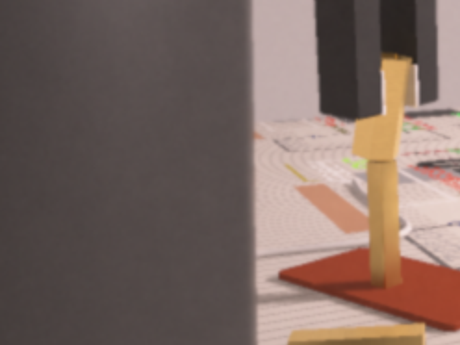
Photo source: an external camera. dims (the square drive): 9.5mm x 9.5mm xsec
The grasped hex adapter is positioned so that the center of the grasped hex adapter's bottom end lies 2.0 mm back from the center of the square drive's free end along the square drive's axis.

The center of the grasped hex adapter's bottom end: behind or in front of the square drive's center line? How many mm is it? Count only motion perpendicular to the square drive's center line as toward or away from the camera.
Unclear from this view: somewhere between 1 mm behind and 20 mm behind. A closer look or another angle would help.
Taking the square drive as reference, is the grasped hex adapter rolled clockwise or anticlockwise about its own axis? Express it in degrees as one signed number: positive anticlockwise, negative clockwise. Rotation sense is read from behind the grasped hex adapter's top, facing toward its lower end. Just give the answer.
-24
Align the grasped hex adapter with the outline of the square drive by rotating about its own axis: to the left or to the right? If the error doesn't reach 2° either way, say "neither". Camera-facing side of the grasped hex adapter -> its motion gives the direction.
right
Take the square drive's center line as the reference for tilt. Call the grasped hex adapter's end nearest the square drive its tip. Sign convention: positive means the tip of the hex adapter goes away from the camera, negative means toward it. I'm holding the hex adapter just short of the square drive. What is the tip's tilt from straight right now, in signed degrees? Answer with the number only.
6
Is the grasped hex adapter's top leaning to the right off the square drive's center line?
yes
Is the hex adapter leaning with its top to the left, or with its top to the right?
Top to the right
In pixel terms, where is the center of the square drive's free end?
[381, 160]
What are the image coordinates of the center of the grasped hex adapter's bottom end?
[374, 155]
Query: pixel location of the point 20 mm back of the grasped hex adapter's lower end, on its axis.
[381, 109]
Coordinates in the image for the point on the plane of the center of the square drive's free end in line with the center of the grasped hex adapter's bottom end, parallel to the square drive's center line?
[375, 159]
